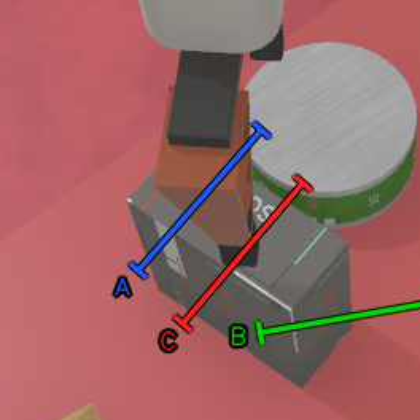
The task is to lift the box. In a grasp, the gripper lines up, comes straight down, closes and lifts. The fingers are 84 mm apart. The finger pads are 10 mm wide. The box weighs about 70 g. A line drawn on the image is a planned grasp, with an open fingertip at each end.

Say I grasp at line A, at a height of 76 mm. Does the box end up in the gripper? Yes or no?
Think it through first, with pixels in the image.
Open fingertips: (138, 270) and (261, 130)
Way in: clear.
The fingers overlap it by 7 mm from their tips.
Width at the pads: 38 mm
Once gripped, the pads press on it head-on.
Weight: about 70 g
Center of mass: (246, 267), 22 mm horizontally from the middle of where it's gripped
The pads can hold that.
Answer: Yes
